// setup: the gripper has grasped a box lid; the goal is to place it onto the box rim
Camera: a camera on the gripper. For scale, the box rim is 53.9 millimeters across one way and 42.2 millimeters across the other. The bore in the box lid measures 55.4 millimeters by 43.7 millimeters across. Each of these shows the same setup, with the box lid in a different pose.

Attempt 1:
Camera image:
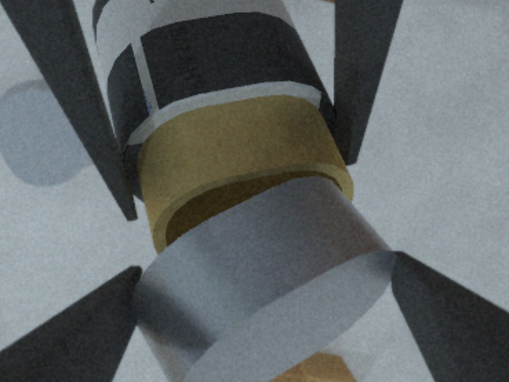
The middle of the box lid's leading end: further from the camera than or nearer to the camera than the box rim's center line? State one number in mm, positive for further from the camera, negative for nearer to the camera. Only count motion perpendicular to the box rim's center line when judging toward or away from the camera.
-1.3
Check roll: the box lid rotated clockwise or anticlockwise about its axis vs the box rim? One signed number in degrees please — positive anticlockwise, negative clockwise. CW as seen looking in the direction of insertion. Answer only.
0
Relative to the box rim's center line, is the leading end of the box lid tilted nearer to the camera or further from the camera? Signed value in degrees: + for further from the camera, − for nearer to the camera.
-3
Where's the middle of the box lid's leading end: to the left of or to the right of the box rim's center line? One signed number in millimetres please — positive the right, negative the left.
-6.7
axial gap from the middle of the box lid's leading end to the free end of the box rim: 9.5 mm

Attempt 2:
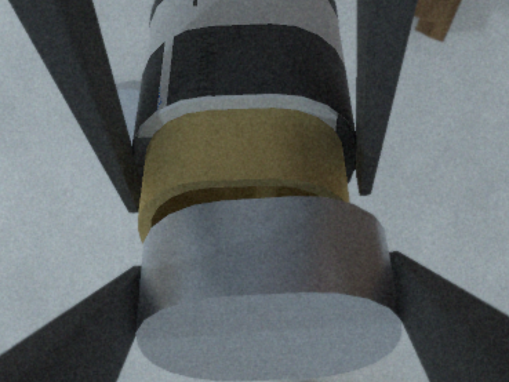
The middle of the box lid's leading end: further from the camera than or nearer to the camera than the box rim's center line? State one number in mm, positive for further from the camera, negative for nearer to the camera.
2.1
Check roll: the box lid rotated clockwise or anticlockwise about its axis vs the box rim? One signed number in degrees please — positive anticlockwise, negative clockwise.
2
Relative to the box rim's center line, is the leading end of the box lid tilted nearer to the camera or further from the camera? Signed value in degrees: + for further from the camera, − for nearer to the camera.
-3
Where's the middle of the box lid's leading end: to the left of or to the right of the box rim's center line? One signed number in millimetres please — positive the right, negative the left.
4.8
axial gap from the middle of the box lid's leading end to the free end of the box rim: 4.8 mm

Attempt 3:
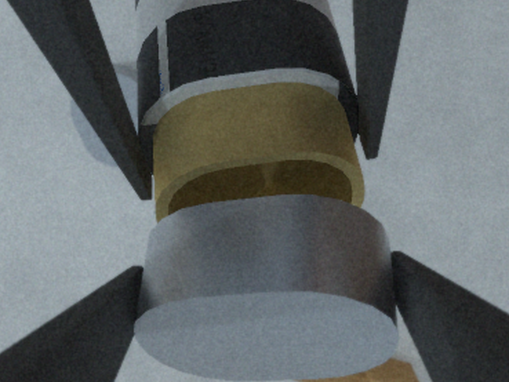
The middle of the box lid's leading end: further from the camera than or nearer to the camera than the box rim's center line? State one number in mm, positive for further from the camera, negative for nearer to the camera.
3.1
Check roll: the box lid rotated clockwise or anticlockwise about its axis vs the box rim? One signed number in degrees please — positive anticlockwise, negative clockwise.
10
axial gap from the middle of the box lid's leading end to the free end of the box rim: 11.6 mm

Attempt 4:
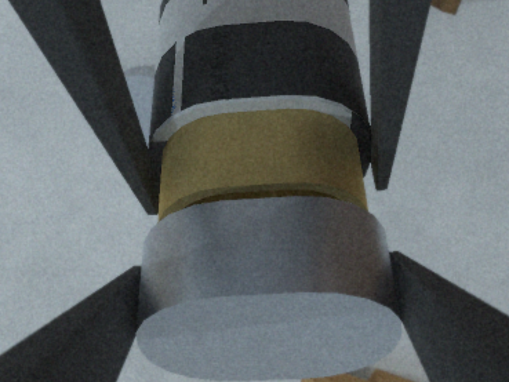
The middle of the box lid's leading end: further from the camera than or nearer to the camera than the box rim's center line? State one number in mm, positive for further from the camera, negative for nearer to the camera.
0.0
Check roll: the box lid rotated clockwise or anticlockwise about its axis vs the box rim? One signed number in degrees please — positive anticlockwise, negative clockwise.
0
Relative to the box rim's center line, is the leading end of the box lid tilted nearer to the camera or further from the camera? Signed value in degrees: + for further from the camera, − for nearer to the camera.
0
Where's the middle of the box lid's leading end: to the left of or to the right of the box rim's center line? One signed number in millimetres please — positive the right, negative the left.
0.0
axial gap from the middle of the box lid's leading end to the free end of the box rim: 5.9 mm
